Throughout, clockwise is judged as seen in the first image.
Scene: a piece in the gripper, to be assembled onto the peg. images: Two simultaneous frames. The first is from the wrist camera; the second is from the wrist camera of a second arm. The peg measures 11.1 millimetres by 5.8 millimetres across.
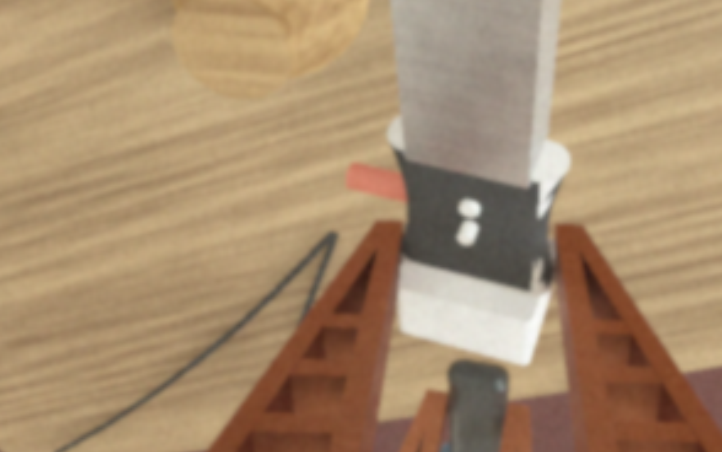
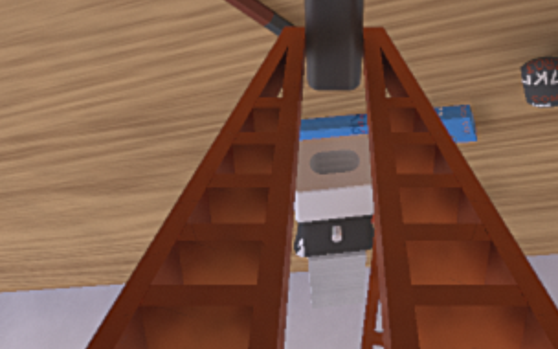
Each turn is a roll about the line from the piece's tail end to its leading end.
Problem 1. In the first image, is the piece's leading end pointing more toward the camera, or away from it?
away
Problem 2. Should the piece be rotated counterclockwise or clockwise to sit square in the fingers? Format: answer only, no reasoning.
counterclockwise
